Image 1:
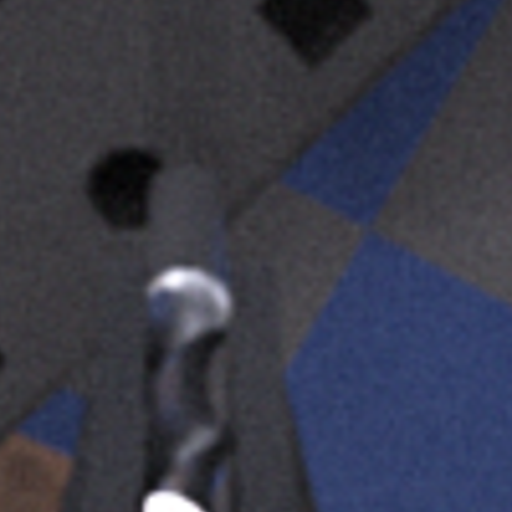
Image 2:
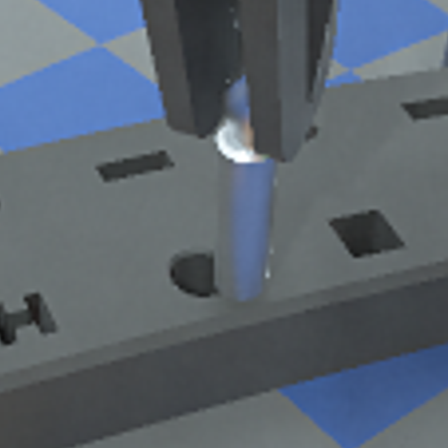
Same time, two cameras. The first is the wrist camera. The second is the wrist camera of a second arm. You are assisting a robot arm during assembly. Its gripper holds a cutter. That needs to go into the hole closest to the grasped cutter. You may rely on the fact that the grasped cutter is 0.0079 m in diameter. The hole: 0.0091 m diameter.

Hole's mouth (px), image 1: [130, 190]
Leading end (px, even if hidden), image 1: [186, 193]
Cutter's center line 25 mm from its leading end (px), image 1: [186, 287]
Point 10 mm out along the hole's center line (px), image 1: [127, 209]
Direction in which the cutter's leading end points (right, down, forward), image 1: [0.00, -0.45, 0.89]
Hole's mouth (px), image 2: [201, 271]
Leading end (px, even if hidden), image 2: [240, 281]
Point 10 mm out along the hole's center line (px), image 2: [206, 221]
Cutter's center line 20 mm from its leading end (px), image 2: [245, 191]
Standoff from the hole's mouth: 0.6 mm
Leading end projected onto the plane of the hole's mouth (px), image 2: [240, 284]
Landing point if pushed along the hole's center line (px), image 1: [186, 192]

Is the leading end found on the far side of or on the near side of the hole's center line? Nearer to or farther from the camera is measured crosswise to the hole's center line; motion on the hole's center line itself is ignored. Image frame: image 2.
Near side

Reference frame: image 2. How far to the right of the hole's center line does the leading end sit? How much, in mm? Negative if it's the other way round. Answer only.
+5.8

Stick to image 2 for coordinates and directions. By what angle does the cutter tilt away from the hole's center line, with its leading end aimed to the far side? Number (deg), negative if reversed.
+9

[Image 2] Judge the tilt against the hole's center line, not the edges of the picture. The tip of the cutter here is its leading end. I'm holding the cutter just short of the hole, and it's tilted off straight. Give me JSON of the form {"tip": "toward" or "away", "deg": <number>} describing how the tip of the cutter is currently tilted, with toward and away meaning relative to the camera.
{"tip": "away", "deg": 9}

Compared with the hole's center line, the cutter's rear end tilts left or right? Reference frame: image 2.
Left
